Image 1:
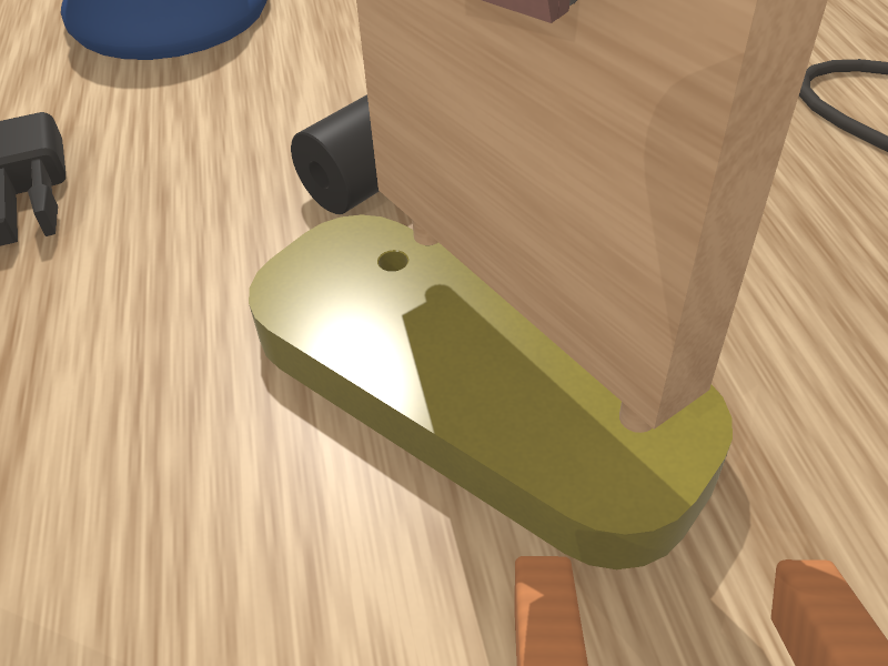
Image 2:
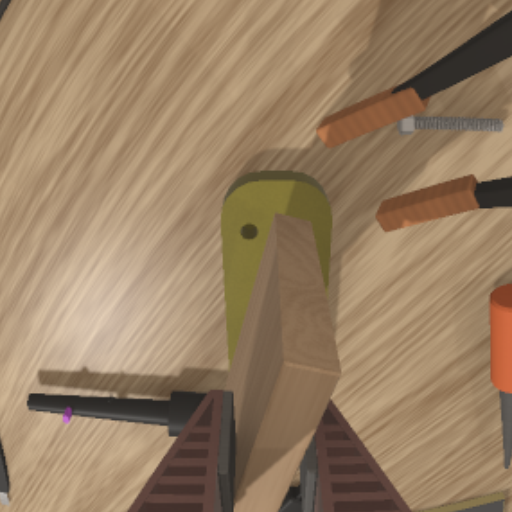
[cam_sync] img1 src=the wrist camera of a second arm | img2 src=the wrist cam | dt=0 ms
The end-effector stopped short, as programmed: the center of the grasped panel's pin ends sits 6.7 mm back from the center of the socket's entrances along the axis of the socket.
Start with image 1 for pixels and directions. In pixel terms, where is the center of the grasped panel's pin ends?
(521, 320)
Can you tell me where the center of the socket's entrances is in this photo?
(504, 319)
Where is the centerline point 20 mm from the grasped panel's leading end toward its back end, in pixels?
(526, 209)
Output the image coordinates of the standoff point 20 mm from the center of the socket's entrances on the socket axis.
(507, 217)
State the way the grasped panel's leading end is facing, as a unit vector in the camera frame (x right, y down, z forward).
[0.04, 0.68, 0.74]
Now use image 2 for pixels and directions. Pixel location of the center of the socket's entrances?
(251, 300)
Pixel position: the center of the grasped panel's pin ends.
(264, 295)
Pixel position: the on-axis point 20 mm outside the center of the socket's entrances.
(249, 337)
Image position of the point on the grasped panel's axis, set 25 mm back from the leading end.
(264, 345)
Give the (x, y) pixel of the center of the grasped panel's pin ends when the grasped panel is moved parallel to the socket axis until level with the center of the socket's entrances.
(263, 283)
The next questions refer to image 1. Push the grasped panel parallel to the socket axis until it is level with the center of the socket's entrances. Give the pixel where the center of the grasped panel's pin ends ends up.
(520, 351)
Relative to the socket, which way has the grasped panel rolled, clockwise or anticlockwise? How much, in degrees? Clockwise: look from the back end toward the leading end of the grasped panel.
15° clockwise
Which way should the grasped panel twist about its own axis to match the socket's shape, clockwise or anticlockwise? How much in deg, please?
15° anticlockwise
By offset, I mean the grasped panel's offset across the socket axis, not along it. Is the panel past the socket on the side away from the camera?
No
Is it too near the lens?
Yes
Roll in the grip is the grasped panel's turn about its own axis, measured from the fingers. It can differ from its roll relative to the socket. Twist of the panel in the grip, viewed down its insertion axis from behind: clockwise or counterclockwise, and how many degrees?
Clockwise 15°
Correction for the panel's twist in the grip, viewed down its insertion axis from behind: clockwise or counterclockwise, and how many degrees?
Counterclockwise 15°
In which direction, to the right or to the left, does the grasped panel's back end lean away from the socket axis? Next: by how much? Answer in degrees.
0°
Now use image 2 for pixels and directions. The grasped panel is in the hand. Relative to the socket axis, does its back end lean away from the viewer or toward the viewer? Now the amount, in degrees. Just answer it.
0°
